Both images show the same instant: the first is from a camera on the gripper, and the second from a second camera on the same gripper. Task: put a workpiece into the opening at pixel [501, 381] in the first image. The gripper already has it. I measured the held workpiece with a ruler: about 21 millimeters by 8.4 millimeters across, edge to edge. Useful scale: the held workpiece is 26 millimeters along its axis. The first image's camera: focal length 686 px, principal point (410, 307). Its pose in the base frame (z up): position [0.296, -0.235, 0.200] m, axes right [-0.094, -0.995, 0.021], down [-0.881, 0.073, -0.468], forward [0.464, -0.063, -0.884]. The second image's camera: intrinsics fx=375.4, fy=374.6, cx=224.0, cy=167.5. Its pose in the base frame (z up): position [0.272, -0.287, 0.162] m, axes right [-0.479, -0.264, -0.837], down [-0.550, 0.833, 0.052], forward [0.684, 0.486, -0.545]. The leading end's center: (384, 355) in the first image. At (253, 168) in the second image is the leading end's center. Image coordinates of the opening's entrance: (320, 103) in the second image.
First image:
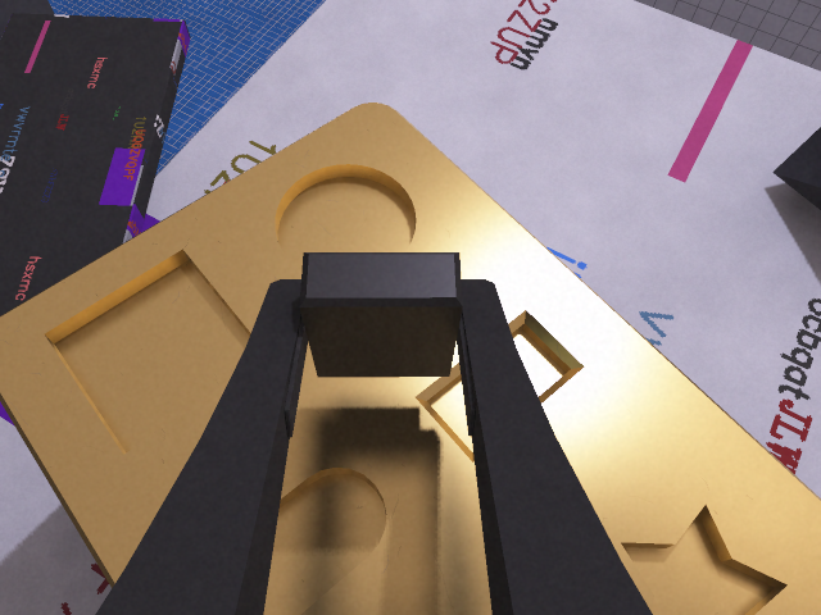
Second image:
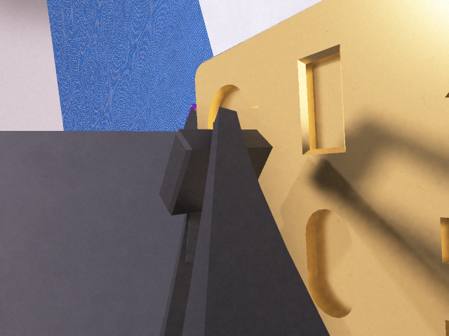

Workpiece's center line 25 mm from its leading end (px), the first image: (381, 278)
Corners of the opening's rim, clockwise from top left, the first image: (427, 398), (525, 319), (572, 365), (473, 450)
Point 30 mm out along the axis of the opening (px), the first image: (529, 305)
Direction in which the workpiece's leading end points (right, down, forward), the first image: [-0.02, 0.47, 0.88]
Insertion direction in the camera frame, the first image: [-0.02, 0.47, 0.88]
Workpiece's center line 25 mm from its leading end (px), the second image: (174, 173)
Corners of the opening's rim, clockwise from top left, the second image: (301, 63), (335, 51), (340, 146), (306, 149)
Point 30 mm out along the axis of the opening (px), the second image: (230, 97)
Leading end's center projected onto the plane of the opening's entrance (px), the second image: (291, 165)
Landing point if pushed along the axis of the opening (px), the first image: (385, 388)

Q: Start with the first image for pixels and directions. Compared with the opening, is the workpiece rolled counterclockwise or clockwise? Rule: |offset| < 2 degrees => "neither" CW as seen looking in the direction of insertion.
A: Clockwise

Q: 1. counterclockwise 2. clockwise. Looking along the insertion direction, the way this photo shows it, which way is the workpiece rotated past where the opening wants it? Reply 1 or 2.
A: 2

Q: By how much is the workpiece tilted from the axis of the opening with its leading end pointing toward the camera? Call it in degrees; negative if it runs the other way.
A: 0.0

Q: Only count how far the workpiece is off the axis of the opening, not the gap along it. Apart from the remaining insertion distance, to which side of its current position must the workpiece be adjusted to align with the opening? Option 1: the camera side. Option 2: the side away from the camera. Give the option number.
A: 2

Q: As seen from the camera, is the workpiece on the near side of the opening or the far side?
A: near

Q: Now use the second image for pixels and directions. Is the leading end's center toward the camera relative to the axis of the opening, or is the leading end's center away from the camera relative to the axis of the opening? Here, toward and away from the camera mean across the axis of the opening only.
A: Away

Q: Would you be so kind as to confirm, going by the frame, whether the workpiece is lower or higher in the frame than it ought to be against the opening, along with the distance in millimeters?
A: Lower, 18.3 mm
